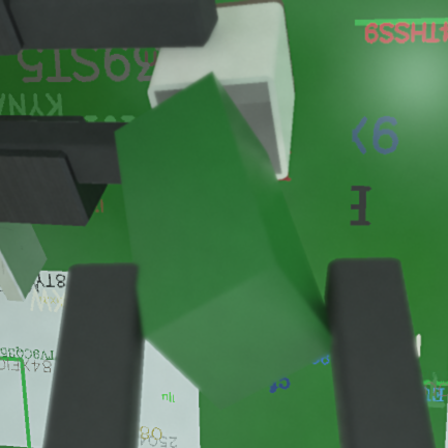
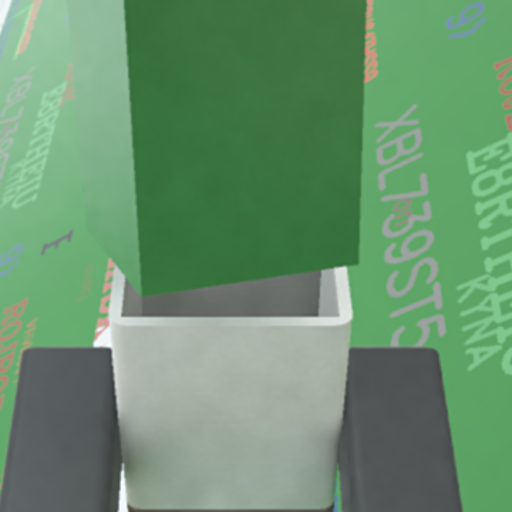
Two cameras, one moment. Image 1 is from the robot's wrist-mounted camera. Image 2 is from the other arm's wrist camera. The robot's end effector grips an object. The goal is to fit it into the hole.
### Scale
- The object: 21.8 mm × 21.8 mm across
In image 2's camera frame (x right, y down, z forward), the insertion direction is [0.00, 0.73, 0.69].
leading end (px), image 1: (193, 142)
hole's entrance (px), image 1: (220, 134)
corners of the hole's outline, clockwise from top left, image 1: (153, 91), (267, 81), (282, 174), (178, 180)
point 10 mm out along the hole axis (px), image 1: (214, 165)
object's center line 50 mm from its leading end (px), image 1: (240, 322)
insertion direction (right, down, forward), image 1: [0.08, -0.74, 0.67]
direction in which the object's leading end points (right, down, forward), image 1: [-0.19, -0.68, 0.71]
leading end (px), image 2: (215, 245)
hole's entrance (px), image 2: (230, 253)
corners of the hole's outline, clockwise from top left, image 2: (134, 196), (326, 196), (340, 317), (120, 317)
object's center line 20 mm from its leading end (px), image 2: (209, 42)
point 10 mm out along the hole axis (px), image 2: (230, 172)
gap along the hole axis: 4.2 mm
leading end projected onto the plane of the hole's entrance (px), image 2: (215, 279)
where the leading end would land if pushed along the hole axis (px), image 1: (196, 129)

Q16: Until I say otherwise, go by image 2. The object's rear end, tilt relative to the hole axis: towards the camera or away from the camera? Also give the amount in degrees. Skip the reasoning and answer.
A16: away, 16°

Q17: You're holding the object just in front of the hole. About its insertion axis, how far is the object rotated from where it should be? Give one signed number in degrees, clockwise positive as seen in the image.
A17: -20°

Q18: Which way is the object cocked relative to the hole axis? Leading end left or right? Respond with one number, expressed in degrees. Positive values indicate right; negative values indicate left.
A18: 1

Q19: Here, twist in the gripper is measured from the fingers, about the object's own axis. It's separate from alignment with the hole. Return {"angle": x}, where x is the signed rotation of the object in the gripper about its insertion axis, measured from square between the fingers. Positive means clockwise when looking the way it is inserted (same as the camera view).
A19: {"angle": -29}

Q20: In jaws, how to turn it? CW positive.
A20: +29°

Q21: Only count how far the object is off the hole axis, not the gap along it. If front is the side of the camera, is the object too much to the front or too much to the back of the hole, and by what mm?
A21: Too much to the front, 4.6 mm.

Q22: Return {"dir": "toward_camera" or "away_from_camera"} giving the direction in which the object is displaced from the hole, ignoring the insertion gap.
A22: {"dir": "toward_camera"}
